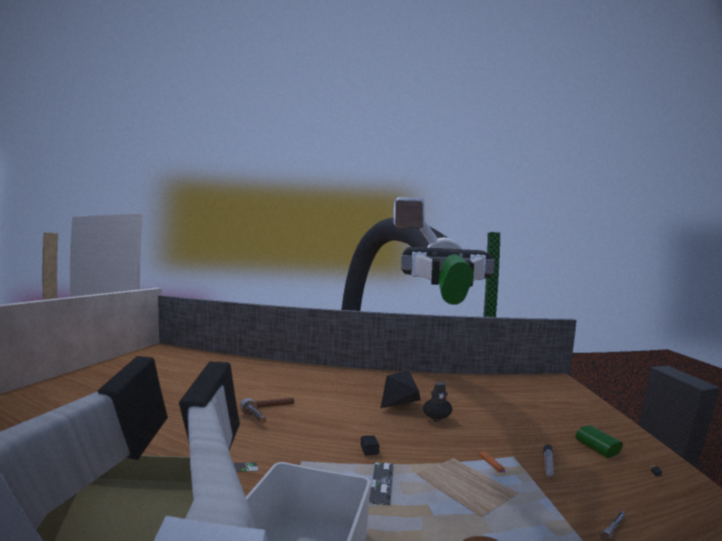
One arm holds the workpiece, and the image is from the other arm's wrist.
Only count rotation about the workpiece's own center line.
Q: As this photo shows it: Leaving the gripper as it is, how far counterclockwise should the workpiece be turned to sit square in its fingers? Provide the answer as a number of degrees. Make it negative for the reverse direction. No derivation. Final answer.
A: 18
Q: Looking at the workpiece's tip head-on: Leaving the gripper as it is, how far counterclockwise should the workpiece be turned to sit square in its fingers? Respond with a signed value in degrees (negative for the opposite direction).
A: 18
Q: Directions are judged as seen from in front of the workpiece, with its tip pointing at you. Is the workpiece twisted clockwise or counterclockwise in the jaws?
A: Clockwise
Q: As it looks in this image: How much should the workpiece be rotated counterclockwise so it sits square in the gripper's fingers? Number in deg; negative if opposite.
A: 18
